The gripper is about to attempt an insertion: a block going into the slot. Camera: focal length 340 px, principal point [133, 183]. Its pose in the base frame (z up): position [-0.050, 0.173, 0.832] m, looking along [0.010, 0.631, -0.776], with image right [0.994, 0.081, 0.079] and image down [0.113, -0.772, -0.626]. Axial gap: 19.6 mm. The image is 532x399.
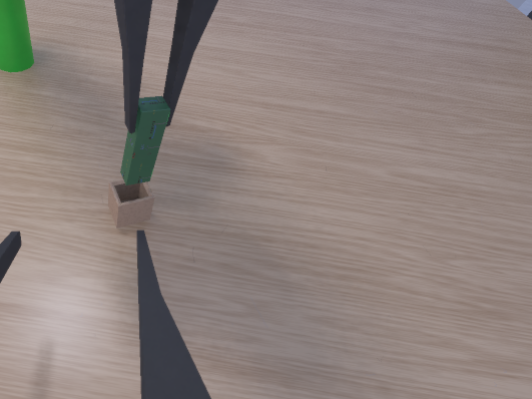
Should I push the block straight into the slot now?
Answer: Not yet. Tilt the block's upper end 4 deg to the left and 2 deg toward the viewer, pivoting on its tip. Move the block 2.9 mm away from the viewer. Then push it straight in.
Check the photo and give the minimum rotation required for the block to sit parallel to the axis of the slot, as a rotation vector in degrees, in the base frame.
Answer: [2, -4, 0]
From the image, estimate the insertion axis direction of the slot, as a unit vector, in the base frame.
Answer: [0.00, 0.00, -1.00]
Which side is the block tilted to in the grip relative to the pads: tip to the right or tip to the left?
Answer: Left
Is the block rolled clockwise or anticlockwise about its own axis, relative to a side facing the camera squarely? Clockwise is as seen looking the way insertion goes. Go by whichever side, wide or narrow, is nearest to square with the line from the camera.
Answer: Anticlockwise
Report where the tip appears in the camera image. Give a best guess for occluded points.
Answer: [135, 177]
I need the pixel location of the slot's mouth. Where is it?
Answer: [131, 189]
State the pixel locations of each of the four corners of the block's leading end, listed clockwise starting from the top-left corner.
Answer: [120, 172], [143, 169], [149, 181], [126, 185]
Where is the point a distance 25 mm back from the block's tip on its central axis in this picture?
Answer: [140, 154]
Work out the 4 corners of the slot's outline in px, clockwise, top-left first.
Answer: [114, 184], [141, 178], [149, 194], [121, 201]
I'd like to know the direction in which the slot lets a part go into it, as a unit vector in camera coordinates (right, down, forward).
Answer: [-0.08, 0.63, 0.78]
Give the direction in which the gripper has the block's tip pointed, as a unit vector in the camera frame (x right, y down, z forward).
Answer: [-0.15, 0.64, 0.75]
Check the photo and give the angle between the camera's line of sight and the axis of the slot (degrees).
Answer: 38
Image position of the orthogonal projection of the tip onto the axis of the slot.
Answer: [133, 174]
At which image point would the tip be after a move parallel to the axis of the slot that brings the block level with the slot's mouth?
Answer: [133, 192]
